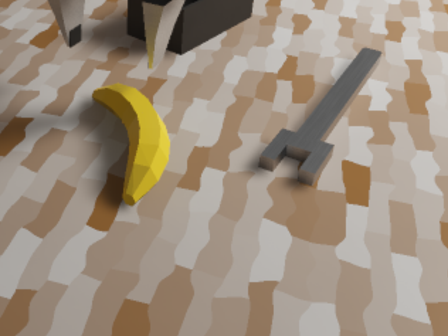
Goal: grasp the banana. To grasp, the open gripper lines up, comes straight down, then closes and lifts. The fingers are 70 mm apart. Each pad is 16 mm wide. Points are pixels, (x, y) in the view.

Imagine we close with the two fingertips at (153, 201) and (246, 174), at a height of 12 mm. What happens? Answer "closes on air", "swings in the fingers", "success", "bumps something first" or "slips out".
closes on air
